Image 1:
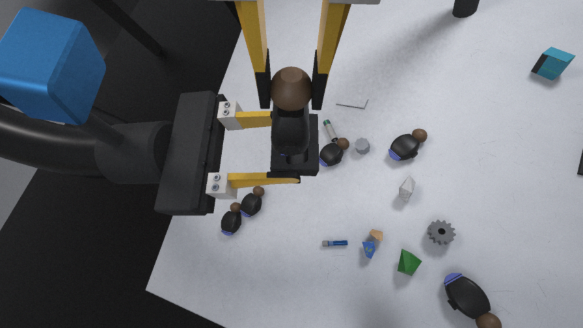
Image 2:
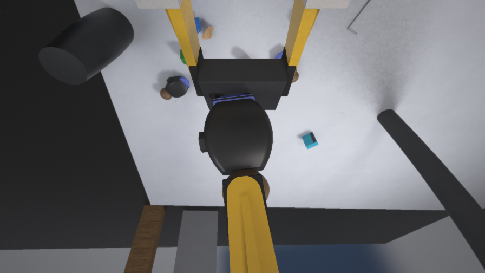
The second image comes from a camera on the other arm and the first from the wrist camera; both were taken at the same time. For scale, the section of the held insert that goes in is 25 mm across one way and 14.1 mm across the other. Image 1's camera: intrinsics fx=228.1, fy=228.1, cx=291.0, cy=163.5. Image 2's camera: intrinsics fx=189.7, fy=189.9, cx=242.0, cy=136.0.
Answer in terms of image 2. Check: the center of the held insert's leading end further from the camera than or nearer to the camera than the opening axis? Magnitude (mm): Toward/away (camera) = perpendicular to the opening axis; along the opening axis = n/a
5.9 mm nearer
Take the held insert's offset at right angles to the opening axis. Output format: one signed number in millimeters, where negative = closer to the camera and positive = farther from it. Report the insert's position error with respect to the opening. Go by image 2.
-5.9
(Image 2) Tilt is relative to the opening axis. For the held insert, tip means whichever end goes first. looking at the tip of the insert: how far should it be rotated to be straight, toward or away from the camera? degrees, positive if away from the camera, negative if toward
-3.6°
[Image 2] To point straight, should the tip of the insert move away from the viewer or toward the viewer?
toward
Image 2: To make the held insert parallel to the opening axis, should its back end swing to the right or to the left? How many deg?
7.4° left
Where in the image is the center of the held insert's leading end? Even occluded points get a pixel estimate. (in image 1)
[290, 145]
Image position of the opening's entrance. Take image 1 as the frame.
[297, 147]
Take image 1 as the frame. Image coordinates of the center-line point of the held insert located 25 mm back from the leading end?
[290, 125]
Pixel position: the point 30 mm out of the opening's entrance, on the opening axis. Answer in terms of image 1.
[301, 129]
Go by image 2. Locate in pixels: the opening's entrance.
[231, 99]
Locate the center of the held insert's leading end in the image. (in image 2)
[233, 96]
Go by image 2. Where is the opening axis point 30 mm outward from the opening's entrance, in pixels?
[230, 142]
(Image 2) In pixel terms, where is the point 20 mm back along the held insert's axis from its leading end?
[237, 125]
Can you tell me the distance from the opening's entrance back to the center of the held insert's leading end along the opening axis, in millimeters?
0.9
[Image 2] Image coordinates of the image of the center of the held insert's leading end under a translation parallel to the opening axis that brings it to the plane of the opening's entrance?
[233, 95]
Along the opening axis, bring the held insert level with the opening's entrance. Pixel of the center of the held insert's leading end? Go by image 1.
[290, 145]
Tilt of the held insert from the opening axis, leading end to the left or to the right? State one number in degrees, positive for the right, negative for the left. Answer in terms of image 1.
4.2
